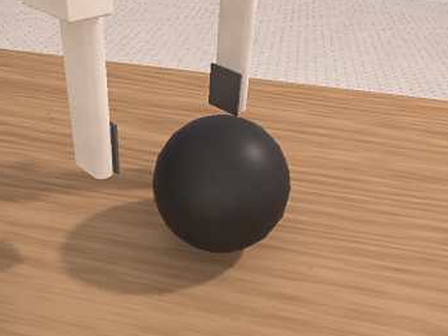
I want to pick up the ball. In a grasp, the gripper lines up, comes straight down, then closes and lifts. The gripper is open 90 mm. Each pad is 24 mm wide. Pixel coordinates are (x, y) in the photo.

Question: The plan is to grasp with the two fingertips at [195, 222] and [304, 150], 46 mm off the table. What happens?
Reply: It's held firmly, and lifts cleanly.
